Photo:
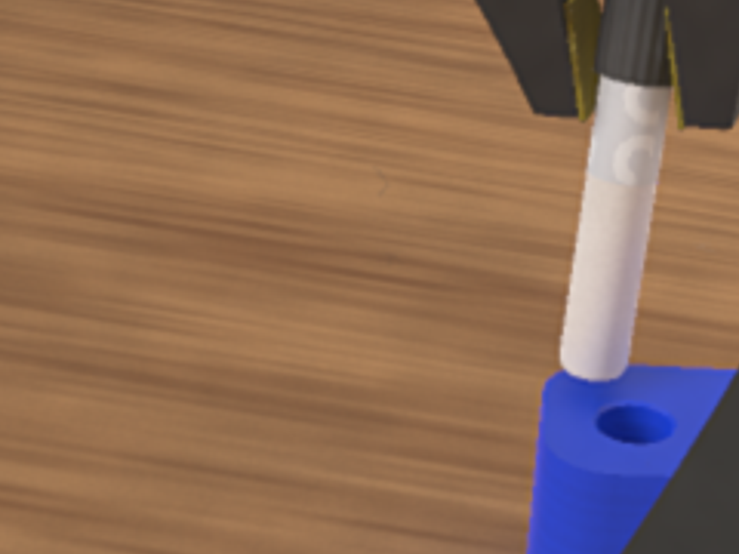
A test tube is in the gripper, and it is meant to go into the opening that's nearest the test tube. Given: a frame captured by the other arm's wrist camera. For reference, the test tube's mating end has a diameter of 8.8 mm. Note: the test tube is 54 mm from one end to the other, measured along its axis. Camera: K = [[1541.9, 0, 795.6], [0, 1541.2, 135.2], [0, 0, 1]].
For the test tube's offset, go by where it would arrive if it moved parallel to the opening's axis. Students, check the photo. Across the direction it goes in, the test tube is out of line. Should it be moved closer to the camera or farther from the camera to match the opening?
Closer

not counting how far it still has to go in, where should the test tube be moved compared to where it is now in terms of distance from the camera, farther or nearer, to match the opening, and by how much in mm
nearer, 9.4 mm

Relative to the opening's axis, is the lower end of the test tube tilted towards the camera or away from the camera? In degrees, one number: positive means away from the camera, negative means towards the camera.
-3

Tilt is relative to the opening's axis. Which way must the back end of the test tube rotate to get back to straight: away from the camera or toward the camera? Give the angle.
Toward the camera, 3°

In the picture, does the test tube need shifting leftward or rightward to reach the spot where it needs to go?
It needs shifting rightward.

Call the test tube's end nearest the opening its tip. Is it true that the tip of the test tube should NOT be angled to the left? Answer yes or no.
yes

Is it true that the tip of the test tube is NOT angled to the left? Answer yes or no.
no
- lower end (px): (592, 366)
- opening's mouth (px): (634, 421)
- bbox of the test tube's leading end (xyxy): [562, 352, 622, 380]
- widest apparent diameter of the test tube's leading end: 61 px
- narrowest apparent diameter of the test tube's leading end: 26 px
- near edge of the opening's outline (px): (633, 442)
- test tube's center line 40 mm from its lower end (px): (638, 71)
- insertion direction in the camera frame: [-0.14, 0.94, 0.33]
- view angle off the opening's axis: 60°
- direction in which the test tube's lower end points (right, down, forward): [-0.18, 0.95, 0.27]
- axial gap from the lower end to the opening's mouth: 2.1 mm
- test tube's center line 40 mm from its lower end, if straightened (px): (624, 74)
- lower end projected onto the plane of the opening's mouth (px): (591, 380)
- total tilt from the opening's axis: 4°
